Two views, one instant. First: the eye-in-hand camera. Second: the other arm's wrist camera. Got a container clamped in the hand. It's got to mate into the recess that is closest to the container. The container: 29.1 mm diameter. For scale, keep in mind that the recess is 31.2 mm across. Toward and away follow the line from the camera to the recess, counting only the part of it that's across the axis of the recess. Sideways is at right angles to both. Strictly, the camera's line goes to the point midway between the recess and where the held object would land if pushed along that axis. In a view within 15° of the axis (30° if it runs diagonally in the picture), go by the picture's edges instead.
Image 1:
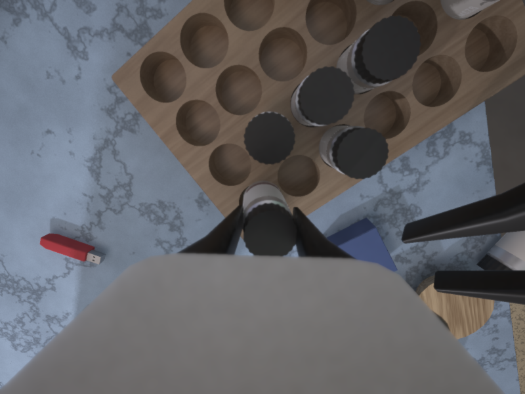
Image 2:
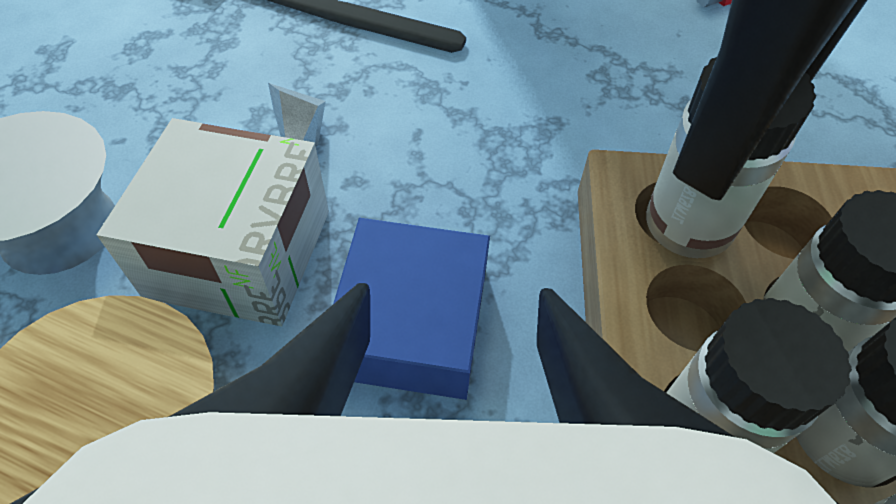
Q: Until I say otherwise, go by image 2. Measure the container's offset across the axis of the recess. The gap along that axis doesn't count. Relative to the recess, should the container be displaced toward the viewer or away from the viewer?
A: Away from the viewer
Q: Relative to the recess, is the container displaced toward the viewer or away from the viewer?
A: Toward the viewer
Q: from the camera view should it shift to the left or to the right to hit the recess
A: to the left
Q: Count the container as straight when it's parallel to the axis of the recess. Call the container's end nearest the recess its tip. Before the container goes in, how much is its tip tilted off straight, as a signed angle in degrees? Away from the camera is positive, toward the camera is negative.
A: +6°
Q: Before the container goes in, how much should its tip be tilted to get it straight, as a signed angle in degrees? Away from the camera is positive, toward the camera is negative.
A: -6°
